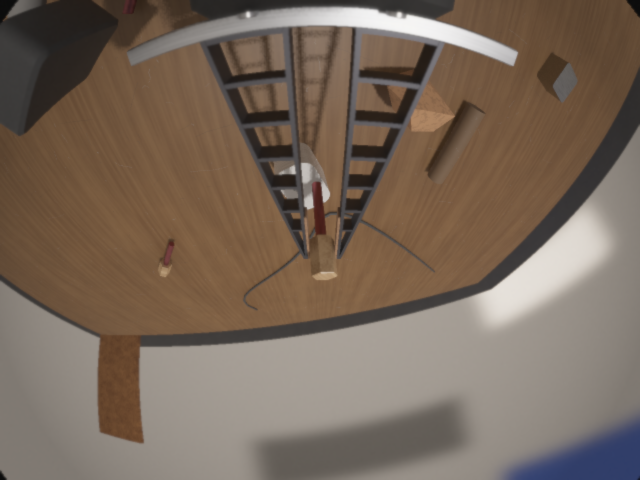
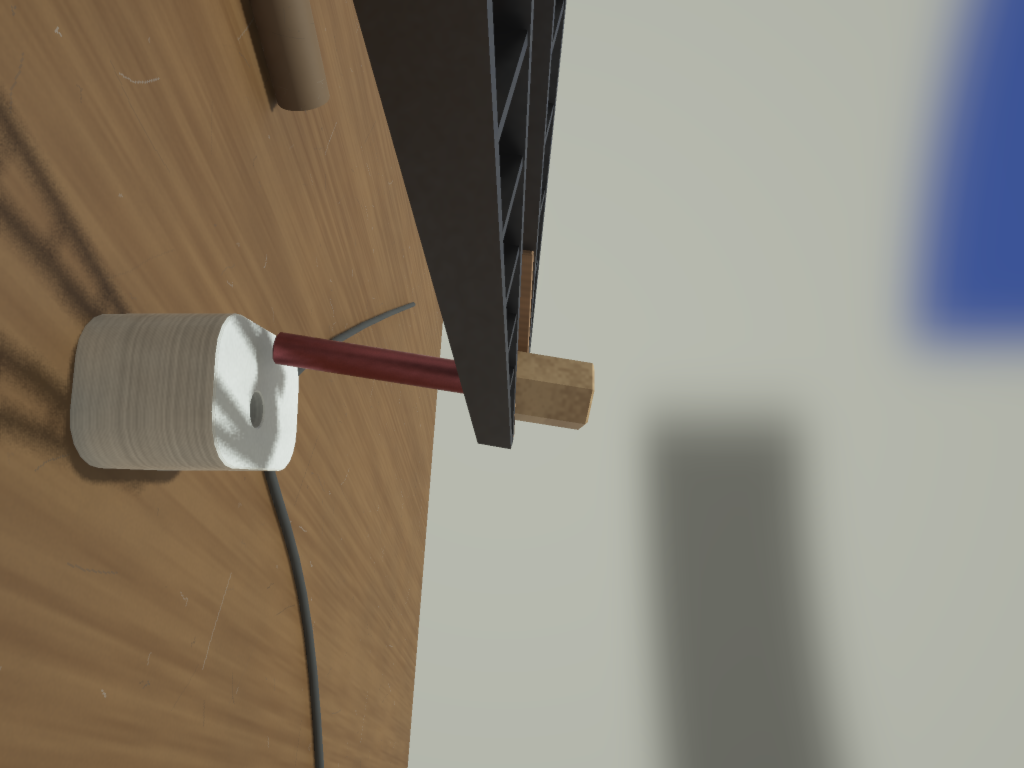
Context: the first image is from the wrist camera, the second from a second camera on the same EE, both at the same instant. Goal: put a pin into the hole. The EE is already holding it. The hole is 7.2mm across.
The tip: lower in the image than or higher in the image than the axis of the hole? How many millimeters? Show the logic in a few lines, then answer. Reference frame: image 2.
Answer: Tip at (277, 347), hole at (257, 409)
Gap along the axis ≈ 3.0 mm
Pushed straight in, it lands at (262, 347)
Its miss has a component of 62.1 px up in the image
Scale that way ≈ 4.96 px/mm
Offset = 62.1 / 4.96 = 12.5 mm
Final answer: 12.5 mm higher

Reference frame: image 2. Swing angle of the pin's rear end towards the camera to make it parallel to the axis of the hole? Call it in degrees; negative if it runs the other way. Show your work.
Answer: If it were straight, the pin would be seen about 70° from end-on
It's seen about 74° from end-on
Its rear end leans 74 - 70 = 4° farther from the camera, so its tip points closer to the camera
Final answer: +4

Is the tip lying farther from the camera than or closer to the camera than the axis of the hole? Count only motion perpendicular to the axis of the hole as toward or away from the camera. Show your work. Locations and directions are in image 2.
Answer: Image 2: tip at (277, 347), hole at (257, 409)
Image 1: tip at (316, 184), hole at (298, 188)
Let g be the gap along the axis, d the offset away from image 2's camera, and s the offset downward in image 2
s ≈ -12.5 mm
In image 2 it looks 3.5 mm out along the axis: 0.93 g + 0.37 d + 0.02 s = 3.5
In image 1 it looks 12.3 mm across the axis (right is positive): 0.49 d - 0.87 s = 12.3
Solving: g = 2.9 mm, d = 2.9 mm
Final answer: Farther

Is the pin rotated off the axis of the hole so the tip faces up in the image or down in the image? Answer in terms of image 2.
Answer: Up

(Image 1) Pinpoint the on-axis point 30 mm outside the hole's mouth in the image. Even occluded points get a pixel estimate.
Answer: (304, 221)

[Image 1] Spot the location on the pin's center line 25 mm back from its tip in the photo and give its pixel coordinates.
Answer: (319, 215)

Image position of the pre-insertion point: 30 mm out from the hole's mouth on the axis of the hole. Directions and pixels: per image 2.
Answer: (407, 409)

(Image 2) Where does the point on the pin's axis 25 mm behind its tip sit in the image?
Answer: (399, 367)

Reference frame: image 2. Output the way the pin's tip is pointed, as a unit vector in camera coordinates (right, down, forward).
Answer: [-0.99, -0.16, -0.05]

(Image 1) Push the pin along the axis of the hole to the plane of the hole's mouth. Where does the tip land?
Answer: (315, 181)

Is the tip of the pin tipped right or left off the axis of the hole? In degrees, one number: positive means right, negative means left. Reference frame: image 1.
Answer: +6
